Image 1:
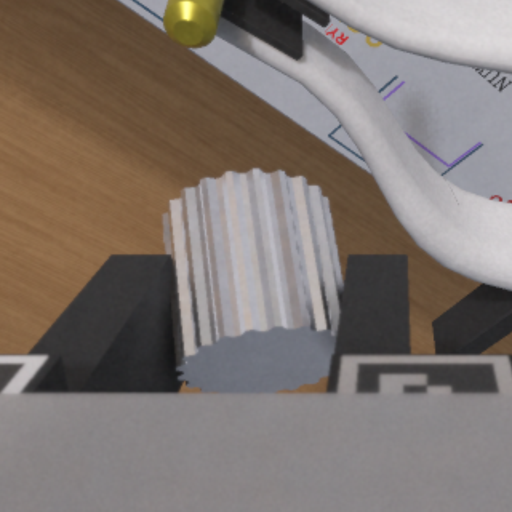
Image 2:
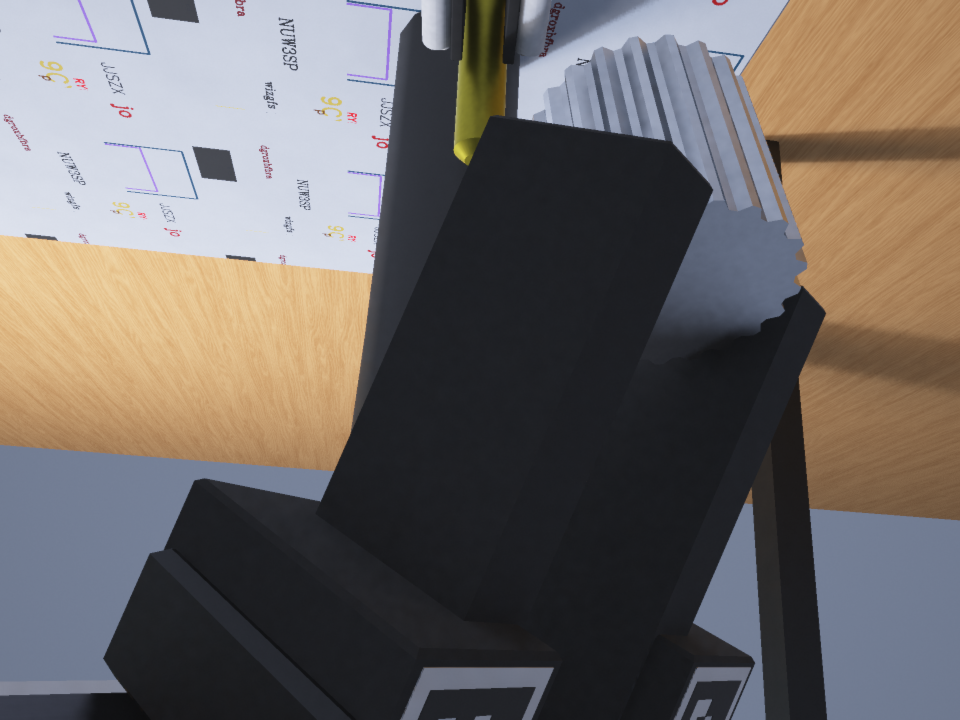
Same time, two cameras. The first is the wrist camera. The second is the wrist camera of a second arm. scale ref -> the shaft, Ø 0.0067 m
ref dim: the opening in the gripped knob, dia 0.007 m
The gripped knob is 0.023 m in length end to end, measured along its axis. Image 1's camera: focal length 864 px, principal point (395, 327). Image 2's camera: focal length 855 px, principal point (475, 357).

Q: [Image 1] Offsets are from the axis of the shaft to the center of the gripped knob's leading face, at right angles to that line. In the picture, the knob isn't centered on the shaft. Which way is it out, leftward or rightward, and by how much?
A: Rightward, 12.0 mm
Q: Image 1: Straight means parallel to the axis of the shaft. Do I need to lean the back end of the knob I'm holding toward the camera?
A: Yes.
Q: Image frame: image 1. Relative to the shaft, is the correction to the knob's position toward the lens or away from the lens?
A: Toward the lens
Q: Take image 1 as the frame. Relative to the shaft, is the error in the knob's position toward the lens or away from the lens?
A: Away from the lens
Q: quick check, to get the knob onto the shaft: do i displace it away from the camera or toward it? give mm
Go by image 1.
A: toward the camera, 22.9 mm
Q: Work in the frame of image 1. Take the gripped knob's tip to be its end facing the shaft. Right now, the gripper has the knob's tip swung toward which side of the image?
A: Left
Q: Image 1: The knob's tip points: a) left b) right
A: a
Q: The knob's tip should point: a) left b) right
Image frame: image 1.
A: b
